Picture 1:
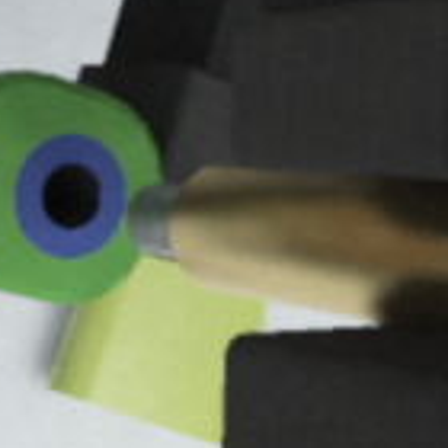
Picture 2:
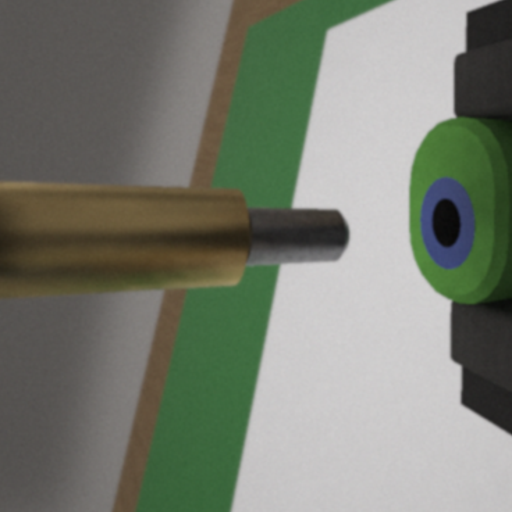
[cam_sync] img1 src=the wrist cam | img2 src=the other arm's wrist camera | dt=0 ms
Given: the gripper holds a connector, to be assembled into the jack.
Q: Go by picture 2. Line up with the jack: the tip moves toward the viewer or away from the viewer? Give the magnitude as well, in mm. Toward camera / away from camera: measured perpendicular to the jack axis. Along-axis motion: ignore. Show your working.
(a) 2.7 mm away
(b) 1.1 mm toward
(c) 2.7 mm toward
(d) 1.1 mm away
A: Picture 2: tip at [341, 235], jack at [446, 222]
Picture 1: tip at [152, 218], jack at [71, 196]
Let g be the gap along the axis, d the offset away from picture 2's camera, and s the offset downward in picture 2
s ≈ 0.7 mm
In picture 2 it looks 11.0 mm out along the axis: 0.81 g + 0.59 d = 11.0
In picture 1 it looks 1.1 mm across the axis (down is positive): 1.0 d + 0.06 s = 1.1
Solving: g = 12.8 mm, d = 1.1 mm
So: b
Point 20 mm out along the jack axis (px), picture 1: [197, 207]
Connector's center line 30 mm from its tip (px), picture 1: [392, 247]
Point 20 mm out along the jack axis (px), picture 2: [278, 232]
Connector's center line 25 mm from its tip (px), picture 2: [56, 238]
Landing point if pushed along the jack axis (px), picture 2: [441, 228]
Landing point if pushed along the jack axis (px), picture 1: [76, 209]

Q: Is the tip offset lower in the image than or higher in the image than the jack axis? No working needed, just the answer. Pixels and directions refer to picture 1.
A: Lower

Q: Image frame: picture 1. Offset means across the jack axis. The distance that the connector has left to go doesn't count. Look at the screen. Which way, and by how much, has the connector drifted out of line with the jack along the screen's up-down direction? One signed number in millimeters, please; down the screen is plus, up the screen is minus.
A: +1.1 mm
